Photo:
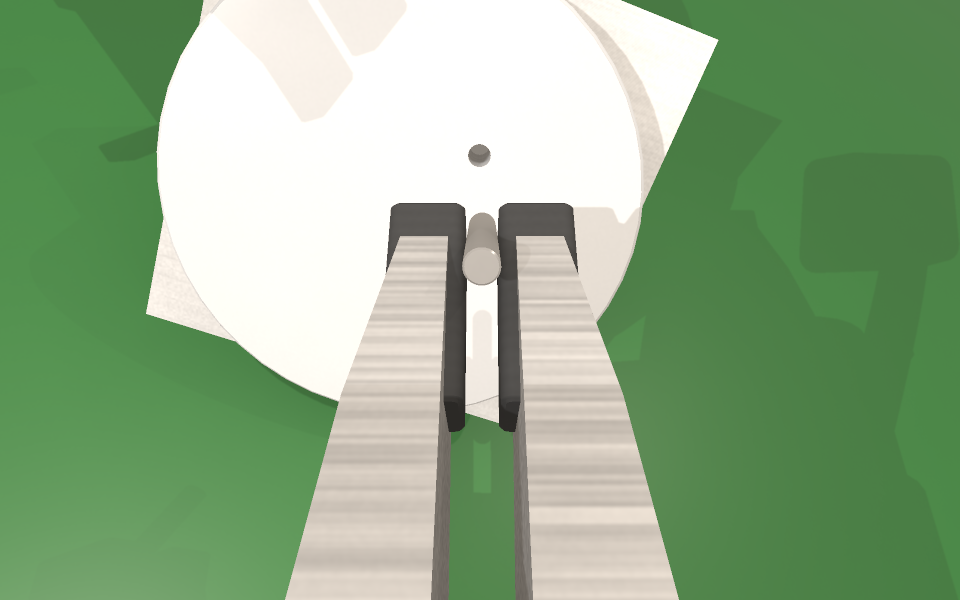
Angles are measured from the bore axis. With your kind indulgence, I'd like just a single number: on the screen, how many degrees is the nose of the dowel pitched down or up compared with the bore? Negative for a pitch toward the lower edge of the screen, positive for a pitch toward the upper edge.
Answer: -7°
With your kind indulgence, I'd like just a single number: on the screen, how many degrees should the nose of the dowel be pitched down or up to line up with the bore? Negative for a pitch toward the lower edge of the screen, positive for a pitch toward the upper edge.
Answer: +7°
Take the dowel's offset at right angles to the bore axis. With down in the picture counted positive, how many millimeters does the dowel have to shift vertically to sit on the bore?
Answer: -5.5 mm
